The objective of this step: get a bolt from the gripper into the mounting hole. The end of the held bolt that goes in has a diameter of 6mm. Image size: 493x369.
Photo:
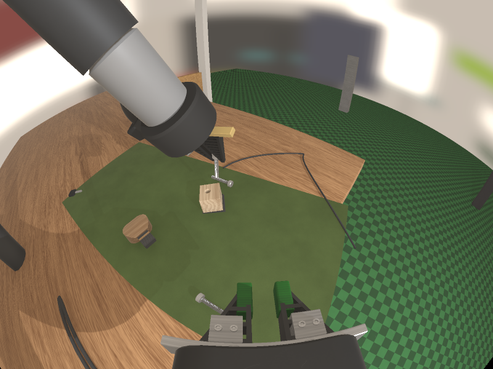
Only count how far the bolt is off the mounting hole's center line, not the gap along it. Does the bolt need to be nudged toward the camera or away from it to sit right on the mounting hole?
Toward it

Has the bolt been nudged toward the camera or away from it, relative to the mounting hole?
Away from it

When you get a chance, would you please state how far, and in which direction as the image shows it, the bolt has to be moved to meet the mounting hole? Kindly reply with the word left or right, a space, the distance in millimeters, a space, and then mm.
left 18.3 mm

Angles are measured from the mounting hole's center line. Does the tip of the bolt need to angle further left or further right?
Further right
